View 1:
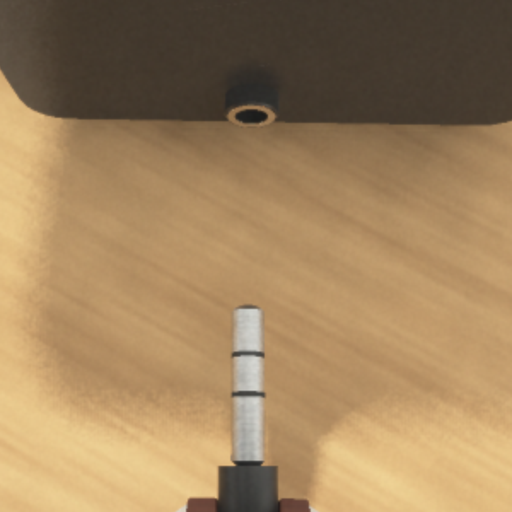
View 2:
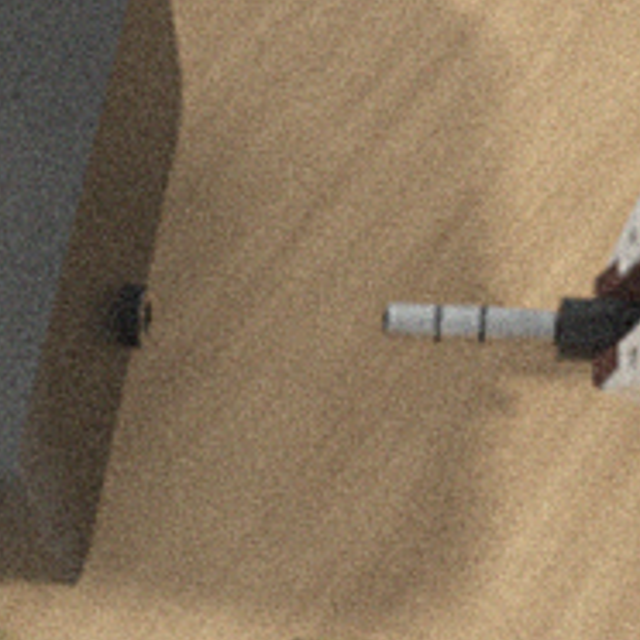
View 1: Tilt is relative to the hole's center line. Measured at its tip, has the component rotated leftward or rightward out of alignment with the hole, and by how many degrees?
Leftward, 1.7°
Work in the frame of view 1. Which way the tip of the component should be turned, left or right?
It should be turned to the right.
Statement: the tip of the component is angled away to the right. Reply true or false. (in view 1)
false
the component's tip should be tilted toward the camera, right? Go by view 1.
yes
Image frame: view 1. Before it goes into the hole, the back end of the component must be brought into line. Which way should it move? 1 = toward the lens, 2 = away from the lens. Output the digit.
2
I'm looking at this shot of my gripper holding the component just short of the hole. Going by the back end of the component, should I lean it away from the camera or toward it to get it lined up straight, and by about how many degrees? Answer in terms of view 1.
Away from the camera, 2.9°
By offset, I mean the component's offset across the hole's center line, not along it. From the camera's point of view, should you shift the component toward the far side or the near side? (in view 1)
The far side
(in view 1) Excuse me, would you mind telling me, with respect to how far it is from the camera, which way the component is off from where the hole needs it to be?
Too near the camera
